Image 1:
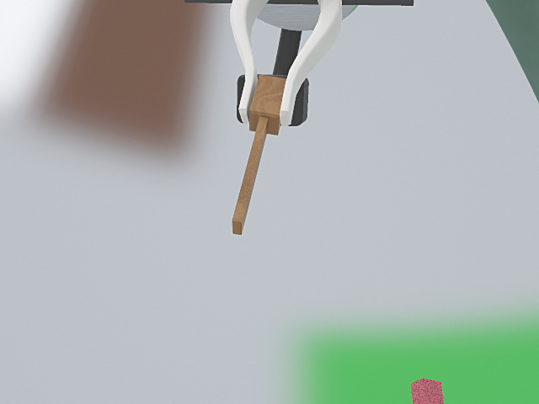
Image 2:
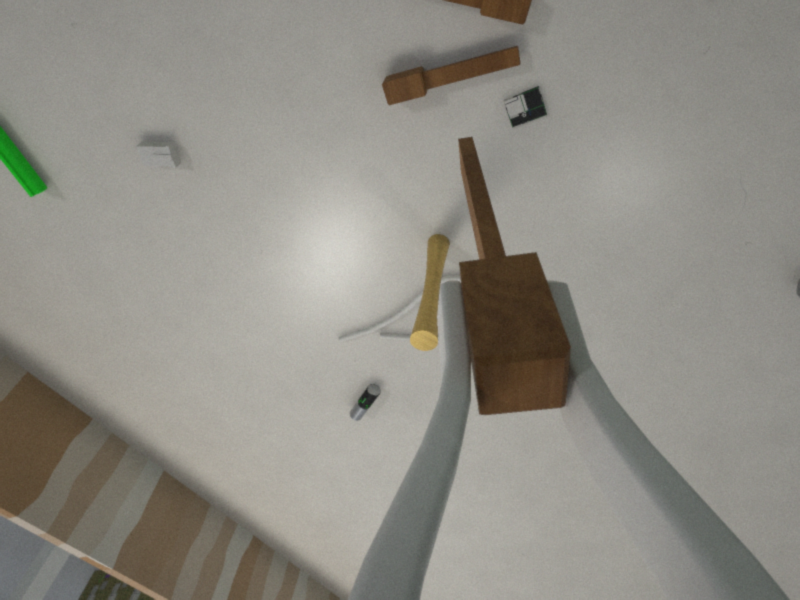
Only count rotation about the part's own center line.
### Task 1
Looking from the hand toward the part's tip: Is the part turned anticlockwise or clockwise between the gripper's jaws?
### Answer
anticlockwise
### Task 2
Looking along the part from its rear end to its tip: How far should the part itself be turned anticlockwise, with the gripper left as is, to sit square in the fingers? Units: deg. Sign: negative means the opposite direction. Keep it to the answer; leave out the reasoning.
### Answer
-9
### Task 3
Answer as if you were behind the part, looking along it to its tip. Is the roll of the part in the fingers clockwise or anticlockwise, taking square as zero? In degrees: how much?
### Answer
anticlockwise, 9 degrees
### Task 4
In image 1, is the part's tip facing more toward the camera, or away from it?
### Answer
toward
